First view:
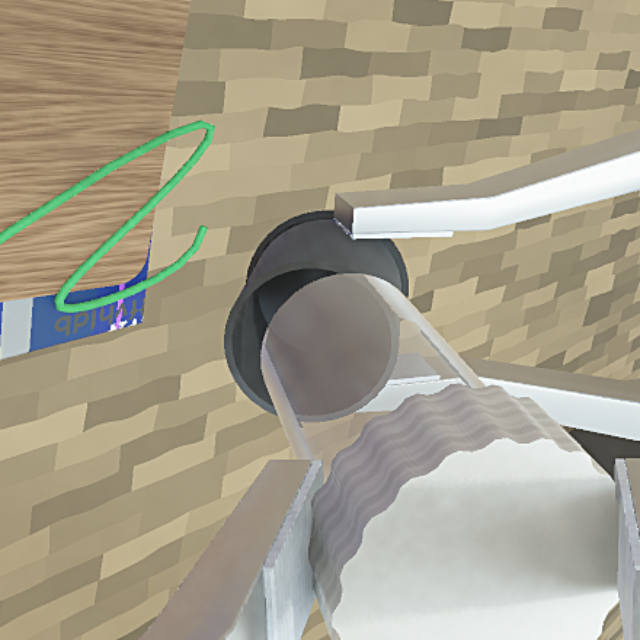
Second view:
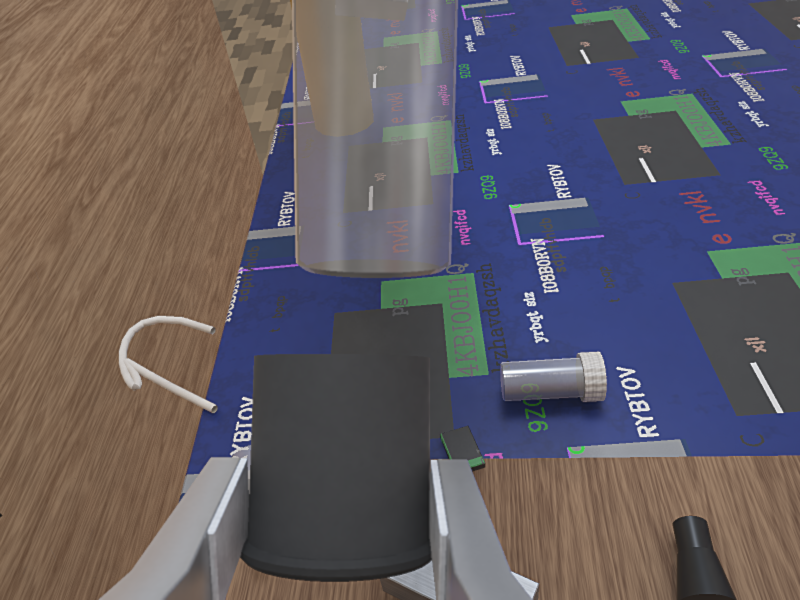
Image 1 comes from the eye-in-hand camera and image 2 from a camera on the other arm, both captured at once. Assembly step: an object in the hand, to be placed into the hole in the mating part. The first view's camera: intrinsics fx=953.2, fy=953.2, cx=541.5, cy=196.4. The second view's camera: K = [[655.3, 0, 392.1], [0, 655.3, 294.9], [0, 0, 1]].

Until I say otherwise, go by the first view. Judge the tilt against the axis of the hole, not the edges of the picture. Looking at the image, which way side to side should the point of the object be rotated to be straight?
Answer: Right
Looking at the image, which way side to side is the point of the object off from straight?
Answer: Left
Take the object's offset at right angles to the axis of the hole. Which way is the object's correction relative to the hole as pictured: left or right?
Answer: Left
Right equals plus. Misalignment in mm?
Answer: 5 mm
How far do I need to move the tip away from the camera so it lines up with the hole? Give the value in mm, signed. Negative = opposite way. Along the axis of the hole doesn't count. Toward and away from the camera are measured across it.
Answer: 6
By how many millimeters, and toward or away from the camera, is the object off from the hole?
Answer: 6 mm toward the camera.
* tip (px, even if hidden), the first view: (342, 348)
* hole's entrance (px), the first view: (312, 343)
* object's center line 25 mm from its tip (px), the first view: (383, 413)
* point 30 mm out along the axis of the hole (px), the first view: (291, 416)
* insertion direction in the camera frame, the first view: [-0.13, -0.22, 0.97]
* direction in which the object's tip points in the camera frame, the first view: [-0.42, -0.23, 0.88]
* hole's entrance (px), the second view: (342, 357)
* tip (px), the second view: (373, 267)
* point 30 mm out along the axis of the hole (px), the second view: (345, 192)
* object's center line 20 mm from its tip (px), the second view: (374, 147)
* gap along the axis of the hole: 15 mm
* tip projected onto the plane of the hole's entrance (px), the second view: (372, 356)
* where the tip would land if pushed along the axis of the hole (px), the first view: (348, 316)
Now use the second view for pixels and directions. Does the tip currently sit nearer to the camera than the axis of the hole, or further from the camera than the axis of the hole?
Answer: nearer
